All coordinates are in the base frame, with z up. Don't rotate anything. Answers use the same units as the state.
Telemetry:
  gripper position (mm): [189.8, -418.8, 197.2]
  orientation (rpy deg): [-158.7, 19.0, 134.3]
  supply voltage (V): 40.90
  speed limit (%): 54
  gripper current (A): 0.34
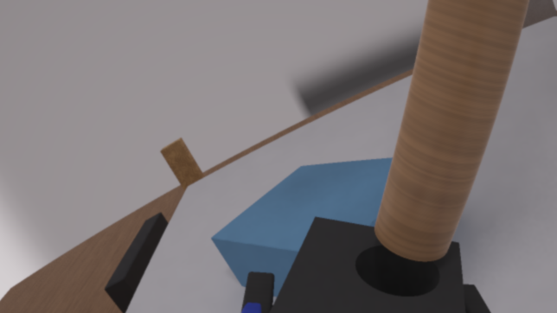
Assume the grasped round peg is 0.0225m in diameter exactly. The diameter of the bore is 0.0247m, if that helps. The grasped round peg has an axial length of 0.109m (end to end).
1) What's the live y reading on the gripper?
-418.8

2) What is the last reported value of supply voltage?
40.90 V
